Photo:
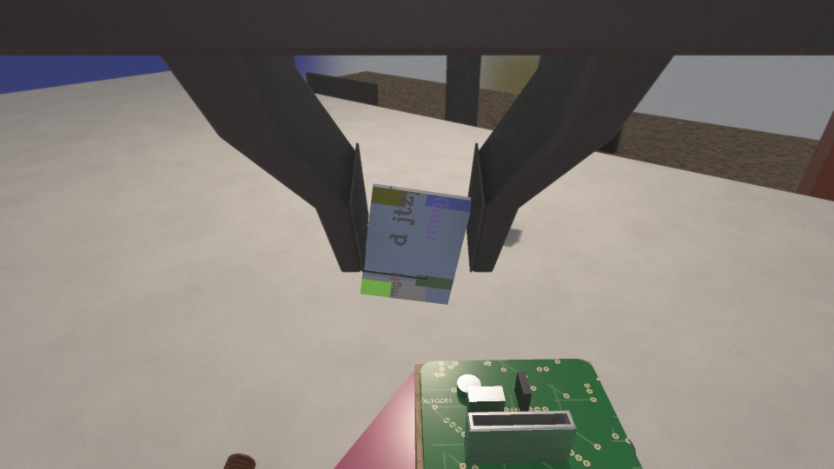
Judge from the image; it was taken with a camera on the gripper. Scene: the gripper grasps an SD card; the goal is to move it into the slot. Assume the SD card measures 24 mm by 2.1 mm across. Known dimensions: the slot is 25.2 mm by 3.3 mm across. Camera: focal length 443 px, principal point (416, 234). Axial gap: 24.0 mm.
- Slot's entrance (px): (520, 419)
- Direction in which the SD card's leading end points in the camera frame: [-0.16, 0.85, 0.50]
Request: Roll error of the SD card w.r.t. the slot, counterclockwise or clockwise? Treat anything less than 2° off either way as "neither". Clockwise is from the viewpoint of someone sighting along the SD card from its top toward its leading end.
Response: neither
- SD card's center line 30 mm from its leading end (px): (421, 199)
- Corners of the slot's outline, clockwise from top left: (471, 415), (566, 413), (570, 424), (473, 426)
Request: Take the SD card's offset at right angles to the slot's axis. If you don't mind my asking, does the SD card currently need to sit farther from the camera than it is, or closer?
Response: closer
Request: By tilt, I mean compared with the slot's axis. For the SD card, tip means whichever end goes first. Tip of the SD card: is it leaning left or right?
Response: Left.
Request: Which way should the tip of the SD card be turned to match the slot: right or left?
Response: Right
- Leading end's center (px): (404, 297)
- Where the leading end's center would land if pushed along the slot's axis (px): (405, 361)
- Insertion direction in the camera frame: [0.00, 0.87, 0.50]
